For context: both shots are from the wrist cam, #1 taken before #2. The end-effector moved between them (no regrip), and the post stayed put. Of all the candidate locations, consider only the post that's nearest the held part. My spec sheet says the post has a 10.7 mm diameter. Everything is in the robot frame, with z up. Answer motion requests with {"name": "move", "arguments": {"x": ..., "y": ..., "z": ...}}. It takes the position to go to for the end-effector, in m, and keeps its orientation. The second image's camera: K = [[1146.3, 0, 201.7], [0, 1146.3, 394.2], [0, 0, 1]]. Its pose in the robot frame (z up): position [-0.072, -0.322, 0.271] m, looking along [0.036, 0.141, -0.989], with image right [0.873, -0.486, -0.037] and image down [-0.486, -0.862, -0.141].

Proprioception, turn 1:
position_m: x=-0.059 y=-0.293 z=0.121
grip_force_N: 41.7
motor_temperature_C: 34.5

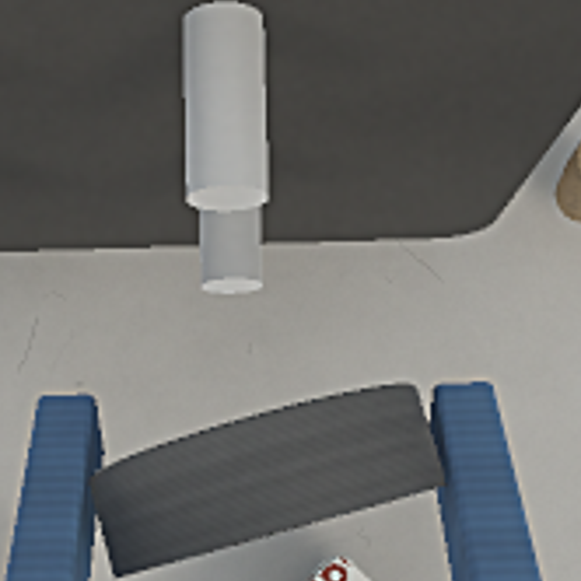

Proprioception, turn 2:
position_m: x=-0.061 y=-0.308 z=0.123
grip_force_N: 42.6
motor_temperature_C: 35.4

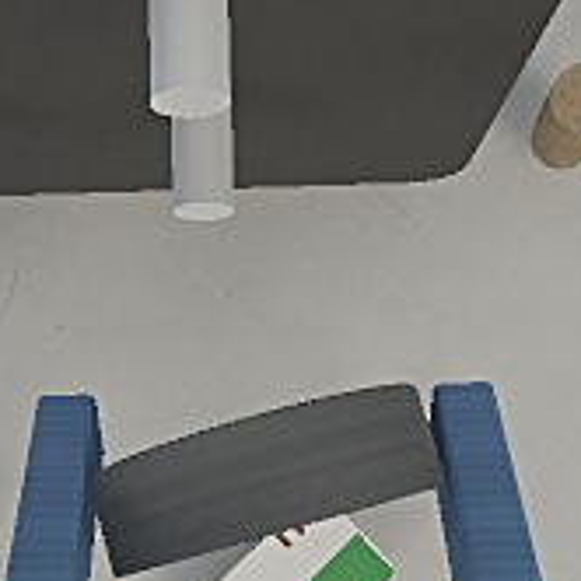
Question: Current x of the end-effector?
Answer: -0.061 m

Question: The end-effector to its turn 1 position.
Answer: {"name": "move", "arguments": {"x": -0.059, "y": -0.293, "z": 0.121}}
